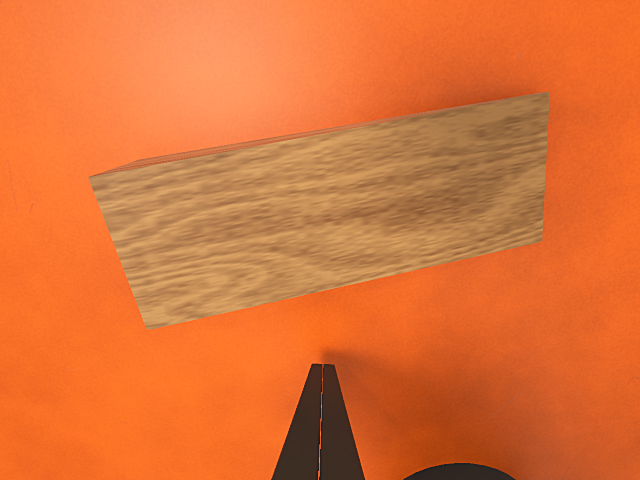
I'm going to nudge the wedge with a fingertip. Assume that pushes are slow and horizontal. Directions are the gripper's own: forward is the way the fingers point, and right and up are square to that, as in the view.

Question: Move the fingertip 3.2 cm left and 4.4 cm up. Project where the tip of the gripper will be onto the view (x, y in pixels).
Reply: (222, 255)

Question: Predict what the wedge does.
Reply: It slides, and turns clockwise by about 20° (seen from above).
